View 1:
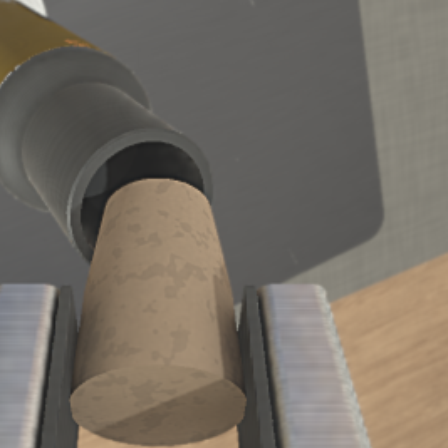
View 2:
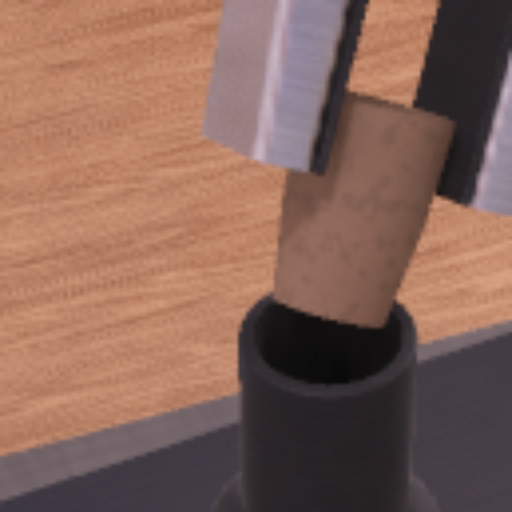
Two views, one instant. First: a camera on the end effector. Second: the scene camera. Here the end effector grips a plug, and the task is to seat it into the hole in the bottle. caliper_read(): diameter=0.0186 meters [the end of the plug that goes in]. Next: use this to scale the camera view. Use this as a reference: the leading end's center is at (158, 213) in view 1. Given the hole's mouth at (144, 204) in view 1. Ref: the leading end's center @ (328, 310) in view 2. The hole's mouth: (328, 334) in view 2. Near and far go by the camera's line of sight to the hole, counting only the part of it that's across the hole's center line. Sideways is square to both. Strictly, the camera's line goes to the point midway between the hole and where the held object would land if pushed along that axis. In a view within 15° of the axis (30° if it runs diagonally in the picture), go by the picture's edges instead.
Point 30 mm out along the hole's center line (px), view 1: (252, 314)
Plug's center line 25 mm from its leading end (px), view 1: (158, 393)
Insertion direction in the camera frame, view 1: [-0.40, -0.19, 0.90]
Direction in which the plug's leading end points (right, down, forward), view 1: [0.00, -0.63, 0.78]
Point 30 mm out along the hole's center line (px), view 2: (331, 144)
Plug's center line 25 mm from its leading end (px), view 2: (377, 116)
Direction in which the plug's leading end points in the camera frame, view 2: [-0.24, 0.93, 0.26]
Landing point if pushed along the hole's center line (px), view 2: (327, 337)
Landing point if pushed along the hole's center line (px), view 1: (145, 201)
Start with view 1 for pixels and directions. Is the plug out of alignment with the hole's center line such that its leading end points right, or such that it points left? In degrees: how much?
Right, 34°
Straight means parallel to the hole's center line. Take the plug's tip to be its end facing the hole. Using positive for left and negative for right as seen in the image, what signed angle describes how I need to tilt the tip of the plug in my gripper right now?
34°
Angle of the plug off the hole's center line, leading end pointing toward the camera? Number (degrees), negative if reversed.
8
